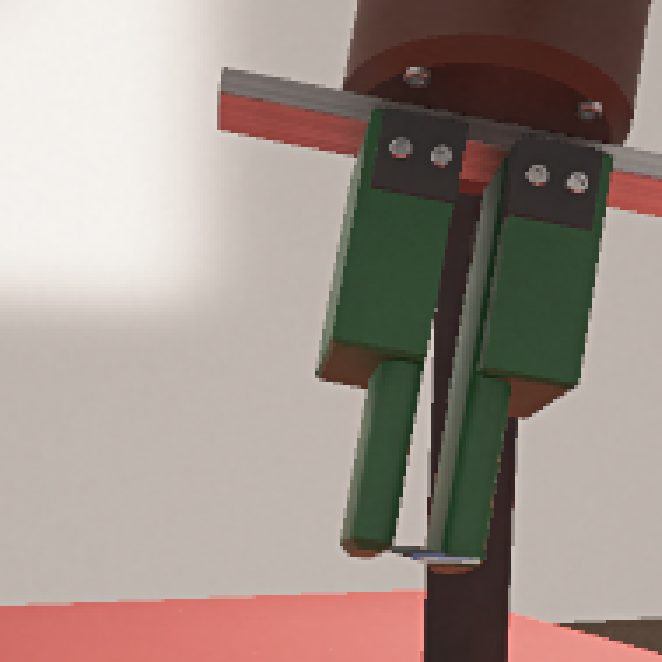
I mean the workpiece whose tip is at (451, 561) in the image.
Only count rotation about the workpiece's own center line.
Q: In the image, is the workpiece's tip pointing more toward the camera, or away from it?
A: toward

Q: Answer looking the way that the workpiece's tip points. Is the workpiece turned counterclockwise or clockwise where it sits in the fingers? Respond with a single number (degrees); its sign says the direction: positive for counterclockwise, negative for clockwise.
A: -10
